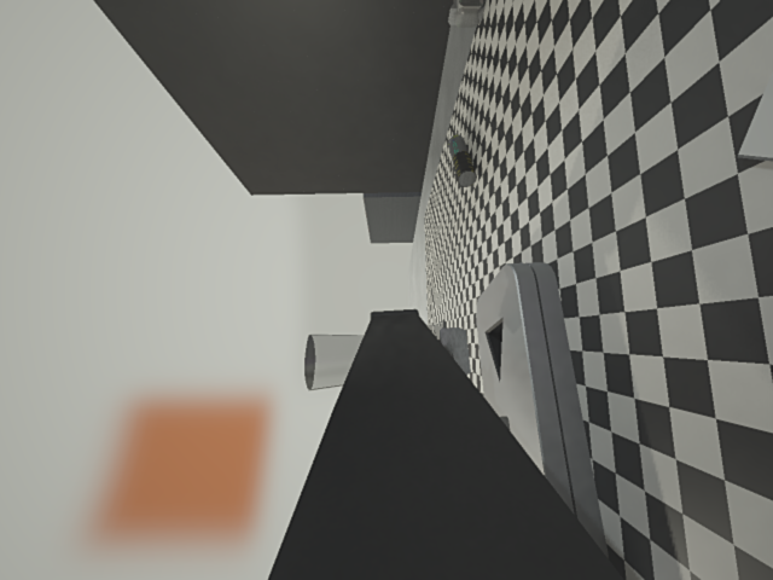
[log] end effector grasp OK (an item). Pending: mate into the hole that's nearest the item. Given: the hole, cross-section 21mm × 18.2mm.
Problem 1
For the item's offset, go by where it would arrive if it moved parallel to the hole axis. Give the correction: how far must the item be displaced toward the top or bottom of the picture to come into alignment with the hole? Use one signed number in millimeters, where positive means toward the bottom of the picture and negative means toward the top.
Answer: -2.8 mm
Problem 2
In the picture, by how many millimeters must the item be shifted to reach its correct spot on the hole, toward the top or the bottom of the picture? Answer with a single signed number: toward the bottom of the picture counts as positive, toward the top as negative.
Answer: -2.8 mm
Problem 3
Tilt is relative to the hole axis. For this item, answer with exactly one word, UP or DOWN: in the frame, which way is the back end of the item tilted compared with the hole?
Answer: DOWN
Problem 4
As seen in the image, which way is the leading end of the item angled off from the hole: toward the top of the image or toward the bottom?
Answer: top
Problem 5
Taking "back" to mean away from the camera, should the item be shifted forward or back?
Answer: forward
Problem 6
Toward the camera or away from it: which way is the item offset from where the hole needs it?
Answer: Away
